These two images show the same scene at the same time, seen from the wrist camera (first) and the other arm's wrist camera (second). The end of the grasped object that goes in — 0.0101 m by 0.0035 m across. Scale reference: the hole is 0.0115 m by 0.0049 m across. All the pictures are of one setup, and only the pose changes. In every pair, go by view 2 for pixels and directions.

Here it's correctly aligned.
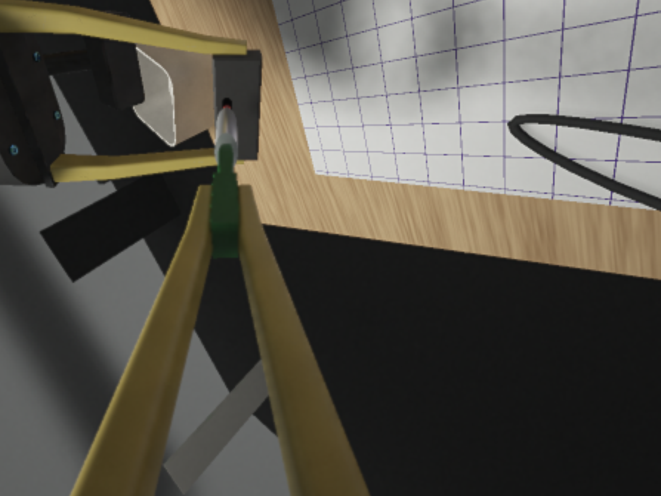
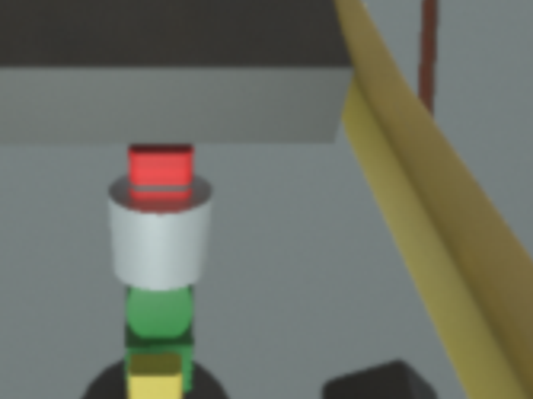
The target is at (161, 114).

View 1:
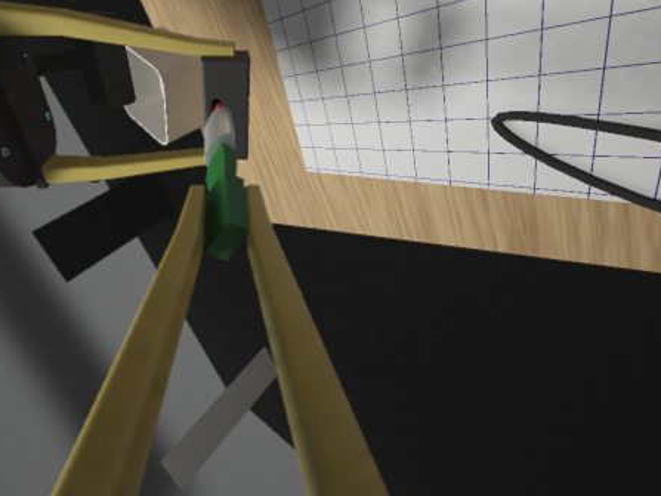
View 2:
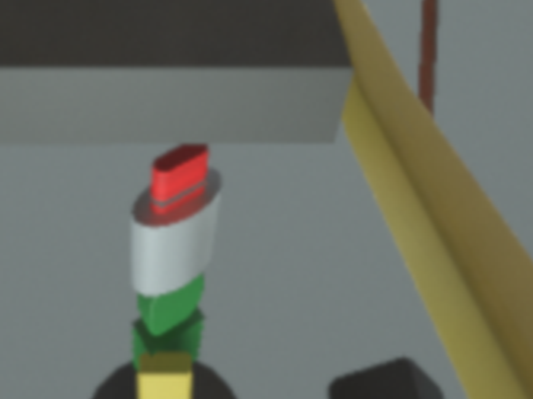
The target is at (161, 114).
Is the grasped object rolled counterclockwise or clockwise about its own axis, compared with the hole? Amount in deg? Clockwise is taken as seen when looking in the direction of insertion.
Clockwise, 32 degrees
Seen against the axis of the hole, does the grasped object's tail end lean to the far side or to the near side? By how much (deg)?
Far side, 2 degrees

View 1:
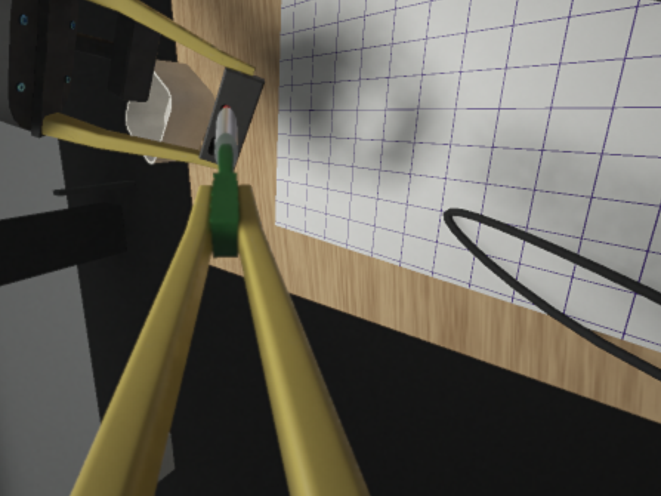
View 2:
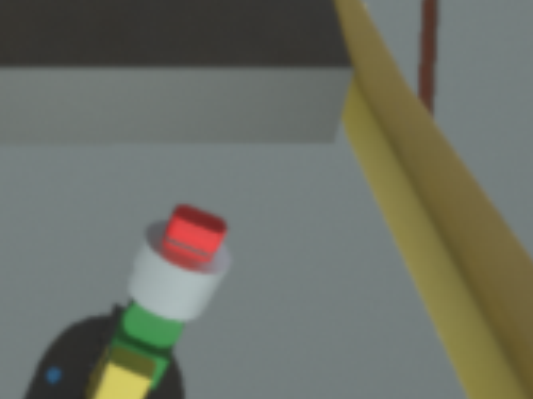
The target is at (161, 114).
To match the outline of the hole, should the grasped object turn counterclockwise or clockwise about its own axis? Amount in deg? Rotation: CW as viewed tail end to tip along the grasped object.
Clockwise, 18 degrees
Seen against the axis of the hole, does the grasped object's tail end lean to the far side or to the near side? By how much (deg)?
Far side, 6 degrees

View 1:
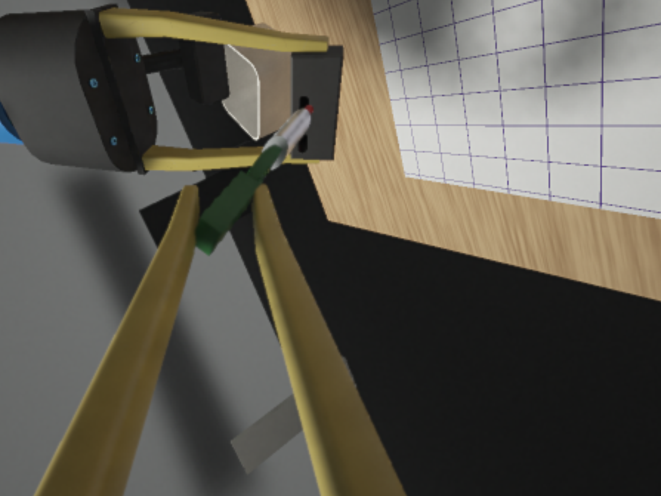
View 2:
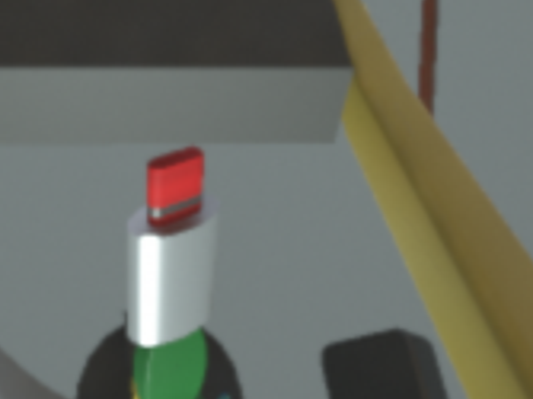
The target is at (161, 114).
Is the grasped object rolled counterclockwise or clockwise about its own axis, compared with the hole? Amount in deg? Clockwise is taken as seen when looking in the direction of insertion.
Clockwise, 28 degrees
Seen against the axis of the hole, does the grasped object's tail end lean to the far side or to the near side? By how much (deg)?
Near side, 16 degrees

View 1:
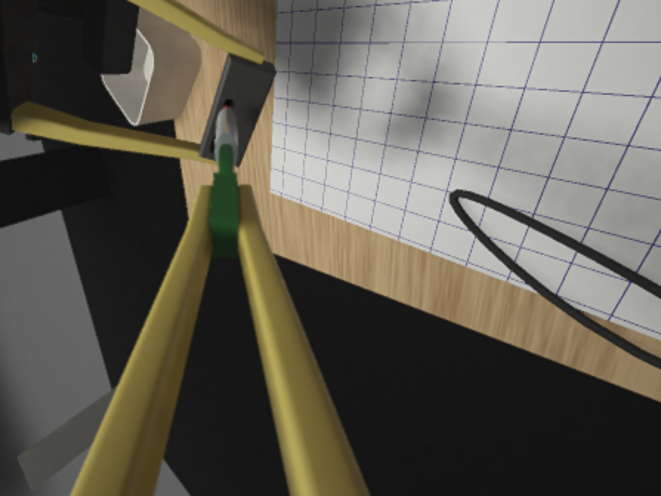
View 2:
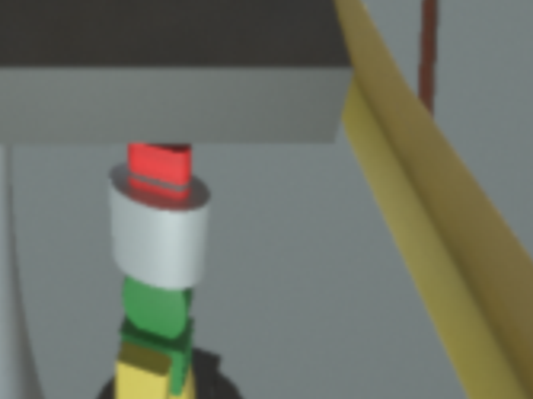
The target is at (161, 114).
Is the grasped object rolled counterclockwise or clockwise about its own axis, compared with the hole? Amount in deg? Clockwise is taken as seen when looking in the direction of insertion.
Counterclockwise, 18 degrees
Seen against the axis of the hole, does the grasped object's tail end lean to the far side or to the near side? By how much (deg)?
0 degrees
